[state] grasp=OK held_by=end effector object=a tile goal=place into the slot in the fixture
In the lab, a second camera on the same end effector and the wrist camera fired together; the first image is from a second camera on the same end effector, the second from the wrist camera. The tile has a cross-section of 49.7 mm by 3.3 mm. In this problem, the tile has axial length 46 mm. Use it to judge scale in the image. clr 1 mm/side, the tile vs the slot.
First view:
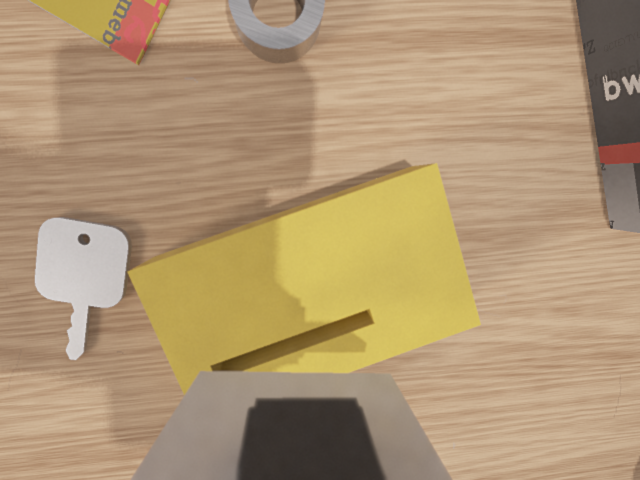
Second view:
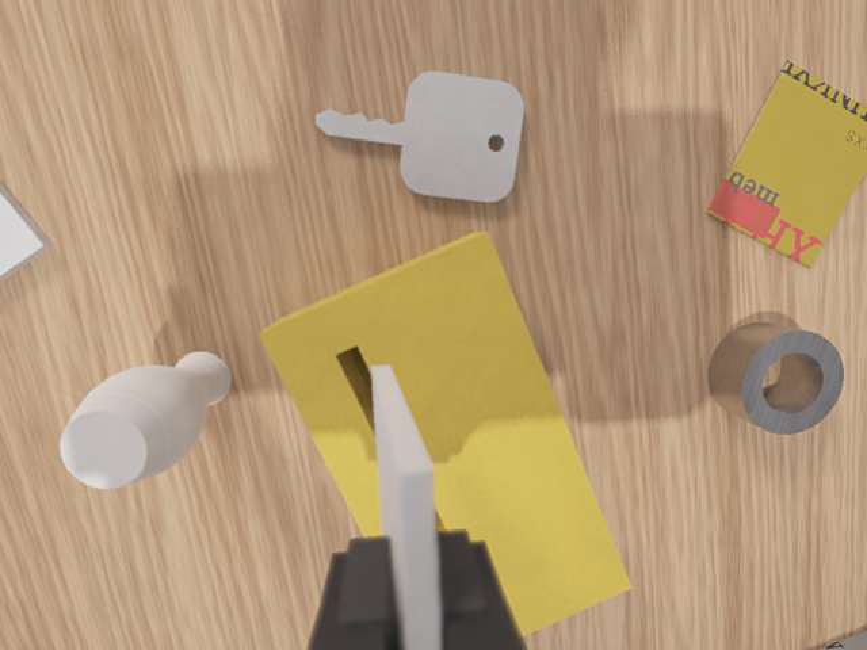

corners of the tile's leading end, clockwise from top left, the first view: (200, 370), (390, 373), (389, 385), (200, 383)

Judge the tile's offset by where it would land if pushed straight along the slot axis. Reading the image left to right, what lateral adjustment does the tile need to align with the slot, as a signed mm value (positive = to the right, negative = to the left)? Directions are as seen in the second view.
+1.6 mm
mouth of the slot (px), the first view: (293, 344)

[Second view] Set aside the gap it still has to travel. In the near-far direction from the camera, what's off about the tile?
It's too far from the camera.

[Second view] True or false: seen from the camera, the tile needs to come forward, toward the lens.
True
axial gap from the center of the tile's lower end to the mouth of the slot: 16.3 mm
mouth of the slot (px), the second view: (395, 452)
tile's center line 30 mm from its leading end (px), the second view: (407, 597)

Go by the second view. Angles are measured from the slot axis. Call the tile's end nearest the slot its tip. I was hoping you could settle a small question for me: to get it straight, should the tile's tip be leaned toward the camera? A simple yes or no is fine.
Yes

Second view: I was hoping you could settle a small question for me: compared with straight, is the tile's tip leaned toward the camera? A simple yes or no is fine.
No
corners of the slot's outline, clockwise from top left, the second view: (335, 355), (357, 345), (451, 540), (430, 549)
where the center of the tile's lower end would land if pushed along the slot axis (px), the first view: (295, 349)
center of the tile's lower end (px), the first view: (296, 378)
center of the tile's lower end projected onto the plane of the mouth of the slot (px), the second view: (388, 455)
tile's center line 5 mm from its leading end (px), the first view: (296, 387)
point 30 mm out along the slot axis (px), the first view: (294, 404)
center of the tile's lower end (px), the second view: (388, 492)
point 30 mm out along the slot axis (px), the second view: (397, 529)

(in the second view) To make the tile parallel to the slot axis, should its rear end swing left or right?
left

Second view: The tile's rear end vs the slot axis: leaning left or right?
right

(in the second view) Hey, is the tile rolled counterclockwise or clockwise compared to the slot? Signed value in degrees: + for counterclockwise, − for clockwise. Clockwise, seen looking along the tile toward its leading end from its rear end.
-21

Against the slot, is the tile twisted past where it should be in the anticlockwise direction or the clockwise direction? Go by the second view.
clockwise

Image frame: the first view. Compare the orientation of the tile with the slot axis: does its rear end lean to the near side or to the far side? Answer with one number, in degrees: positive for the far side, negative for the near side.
-6
